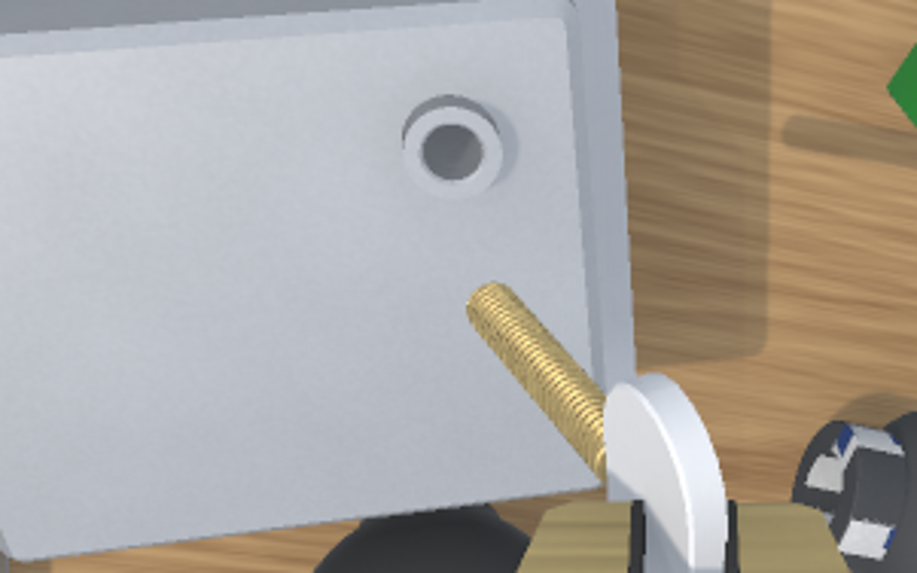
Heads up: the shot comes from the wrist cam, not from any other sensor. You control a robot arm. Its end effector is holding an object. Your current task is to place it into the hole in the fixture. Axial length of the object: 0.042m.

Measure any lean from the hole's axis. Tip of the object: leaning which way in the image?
Left
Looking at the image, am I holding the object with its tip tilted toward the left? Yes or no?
Yes
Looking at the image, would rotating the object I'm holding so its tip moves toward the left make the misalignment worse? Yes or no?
Yes
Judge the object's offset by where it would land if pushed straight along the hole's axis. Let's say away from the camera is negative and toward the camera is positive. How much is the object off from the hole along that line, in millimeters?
-6.5 mm
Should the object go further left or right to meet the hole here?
left
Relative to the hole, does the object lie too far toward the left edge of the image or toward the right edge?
It lies too far toward the right edge.
